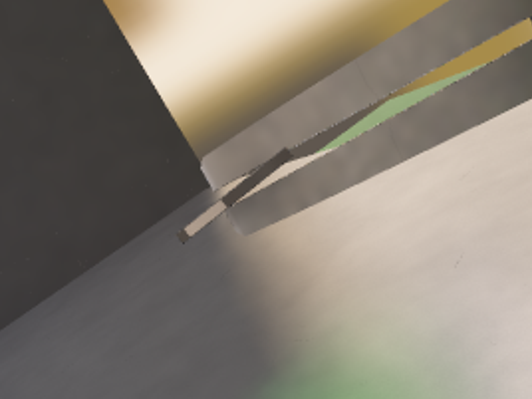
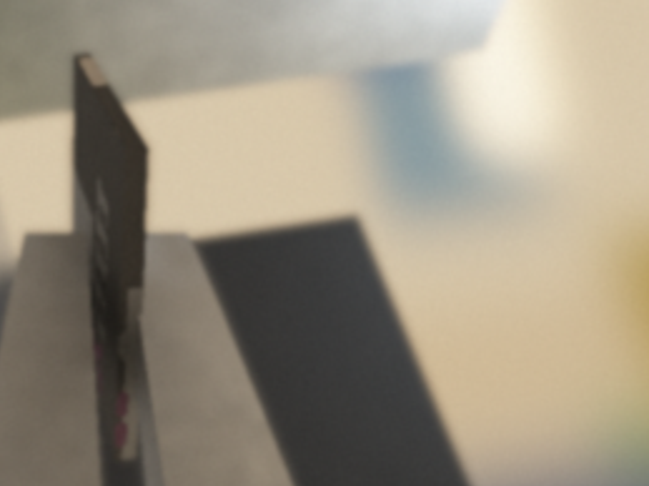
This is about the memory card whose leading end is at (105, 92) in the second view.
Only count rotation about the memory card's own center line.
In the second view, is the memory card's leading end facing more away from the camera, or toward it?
Toward
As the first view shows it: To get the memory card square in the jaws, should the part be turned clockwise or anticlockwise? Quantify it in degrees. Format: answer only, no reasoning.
9 degrees clockwise
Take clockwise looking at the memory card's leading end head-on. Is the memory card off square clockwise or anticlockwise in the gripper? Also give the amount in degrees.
9 degrees anticlockwise
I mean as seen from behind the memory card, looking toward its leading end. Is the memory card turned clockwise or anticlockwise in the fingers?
Clockwise
